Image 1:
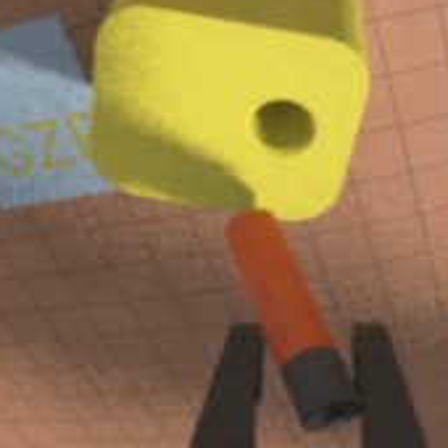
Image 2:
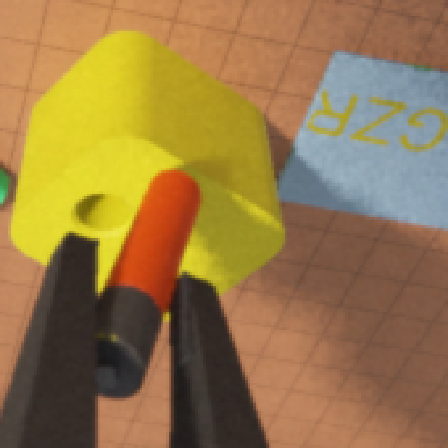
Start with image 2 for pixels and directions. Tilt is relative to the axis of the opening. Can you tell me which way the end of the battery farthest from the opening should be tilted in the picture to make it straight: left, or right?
Right
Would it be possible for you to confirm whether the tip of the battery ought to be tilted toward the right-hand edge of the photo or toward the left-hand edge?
It ought to be tilted toward the left-hand edge.
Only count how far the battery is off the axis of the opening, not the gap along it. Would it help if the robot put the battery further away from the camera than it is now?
Yes
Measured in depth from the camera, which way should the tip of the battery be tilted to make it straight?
Toward the camera
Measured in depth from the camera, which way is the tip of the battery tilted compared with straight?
Away from the camera
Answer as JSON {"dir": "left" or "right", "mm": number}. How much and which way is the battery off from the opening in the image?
{"dir": "right", "mm": 14.2}
